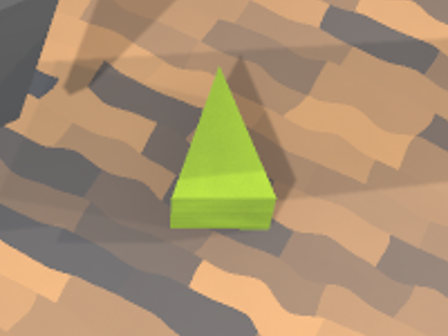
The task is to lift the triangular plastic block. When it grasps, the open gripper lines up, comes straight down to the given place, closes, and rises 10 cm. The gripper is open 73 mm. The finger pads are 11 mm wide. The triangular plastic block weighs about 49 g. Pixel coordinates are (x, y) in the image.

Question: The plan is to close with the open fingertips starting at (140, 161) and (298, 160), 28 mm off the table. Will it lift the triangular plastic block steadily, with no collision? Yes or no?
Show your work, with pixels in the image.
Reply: Way in: clear.
The fingers overlap it by 5 mm from their tips.
Width at the pads: 35 mm
Once gripped, the pads press on it about 20° from head-on.
Weight: about 49 g
Center of mass: (220, 168), 2 mm horizontally from the middle of where it's gripped
The pads can hold that.
Answer: Yes
